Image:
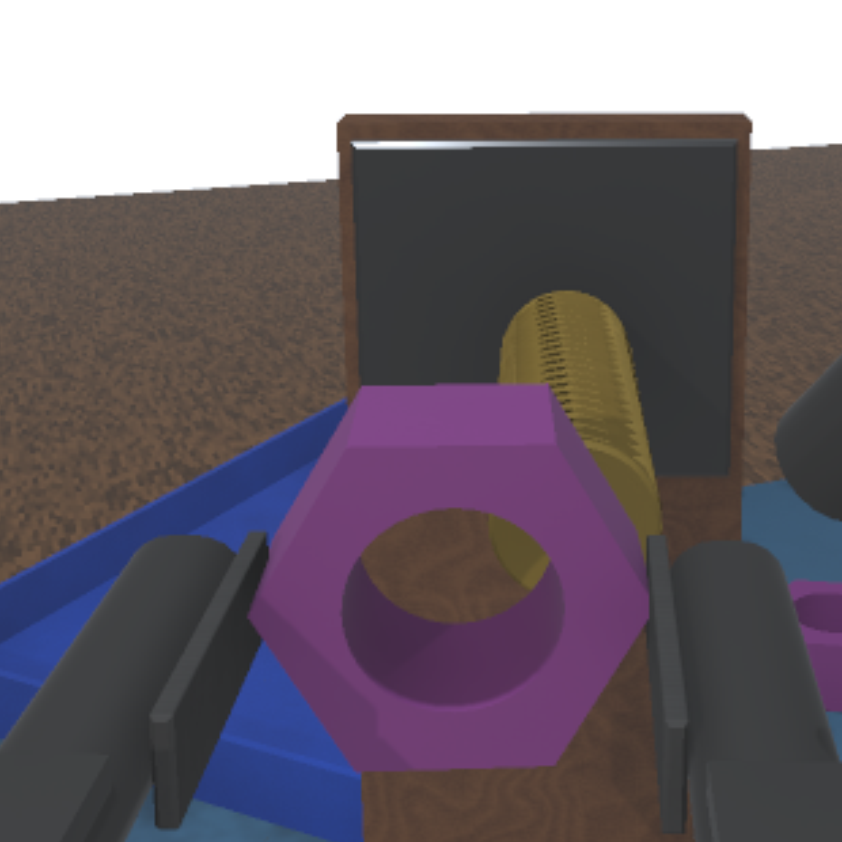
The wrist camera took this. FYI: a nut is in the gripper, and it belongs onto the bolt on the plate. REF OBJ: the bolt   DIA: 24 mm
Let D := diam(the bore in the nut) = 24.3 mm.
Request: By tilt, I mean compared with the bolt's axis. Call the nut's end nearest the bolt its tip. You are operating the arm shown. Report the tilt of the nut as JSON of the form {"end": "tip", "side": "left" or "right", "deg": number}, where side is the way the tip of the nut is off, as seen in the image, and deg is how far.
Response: {"end": "tip", "side": "left", "deg": 2}

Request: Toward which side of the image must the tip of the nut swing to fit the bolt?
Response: Right

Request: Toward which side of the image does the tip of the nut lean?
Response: Left

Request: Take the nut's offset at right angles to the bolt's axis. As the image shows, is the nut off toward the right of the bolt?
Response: No

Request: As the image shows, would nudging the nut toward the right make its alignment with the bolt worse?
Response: No

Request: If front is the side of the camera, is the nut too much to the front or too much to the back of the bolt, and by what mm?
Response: Too much to the front, 4 mm.
